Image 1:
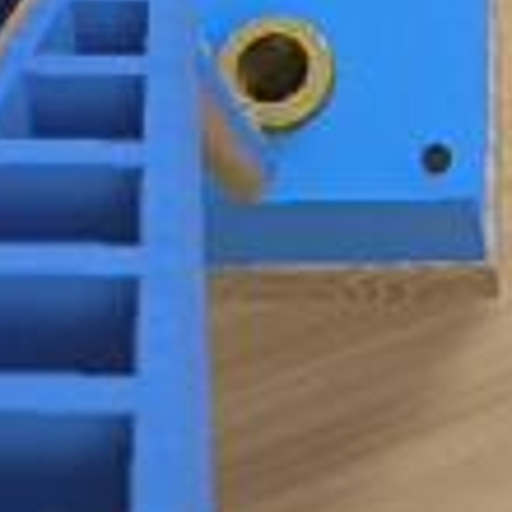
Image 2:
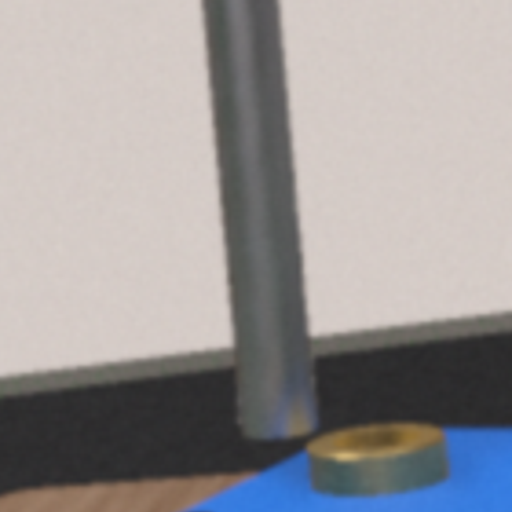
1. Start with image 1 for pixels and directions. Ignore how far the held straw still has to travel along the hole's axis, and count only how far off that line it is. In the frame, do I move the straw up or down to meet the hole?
up
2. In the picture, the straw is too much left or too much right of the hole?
Too much left
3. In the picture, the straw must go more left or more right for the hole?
More right
